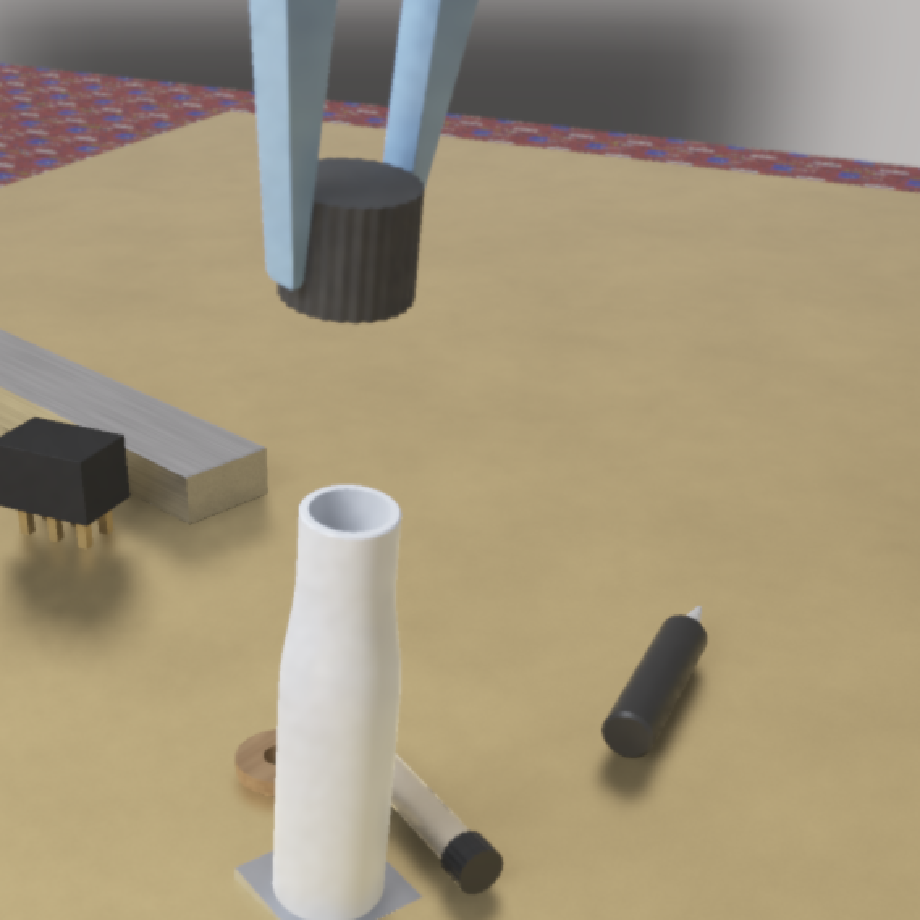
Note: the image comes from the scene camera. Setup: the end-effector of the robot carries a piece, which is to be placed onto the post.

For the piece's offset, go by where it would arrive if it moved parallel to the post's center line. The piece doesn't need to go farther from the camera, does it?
No, it doesn't.
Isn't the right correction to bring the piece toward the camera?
Yes
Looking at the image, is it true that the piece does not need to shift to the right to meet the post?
No
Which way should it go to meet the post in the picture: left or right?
Right
